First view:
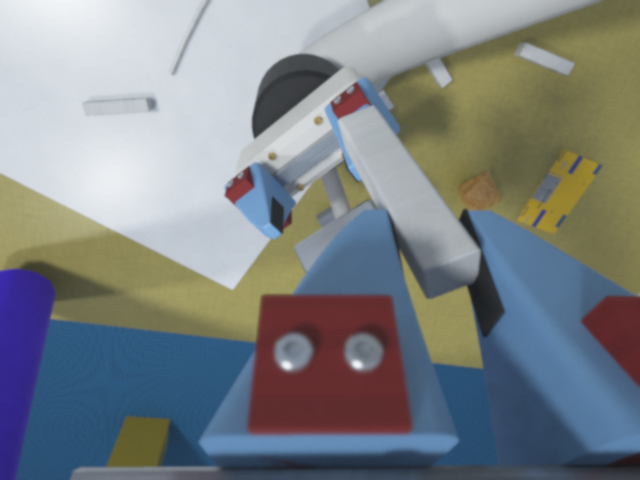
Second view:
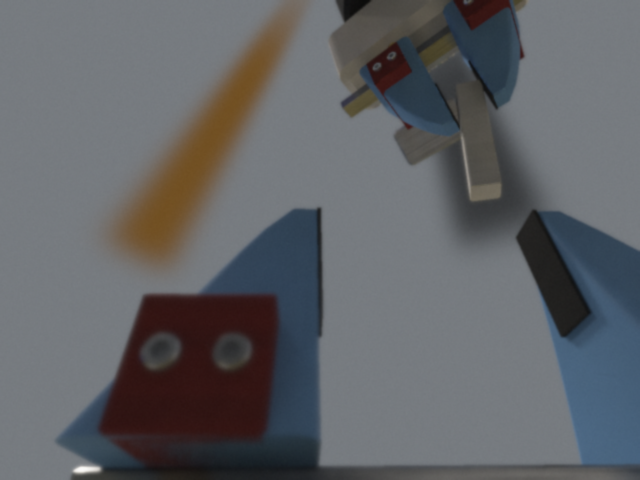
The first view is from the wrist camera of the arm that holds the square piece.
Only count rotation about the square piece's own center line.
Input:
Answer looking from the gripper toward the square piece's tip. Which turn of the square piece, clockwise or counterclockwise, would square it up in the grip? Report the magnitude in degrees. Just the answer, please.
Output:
17 degrees clockwise
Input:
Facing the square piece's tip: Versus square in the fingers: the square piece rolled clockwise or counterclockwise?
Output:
clockwise
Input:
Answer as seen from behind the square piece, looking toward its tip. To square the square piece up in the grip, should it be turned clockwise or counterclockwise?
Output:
clockwise
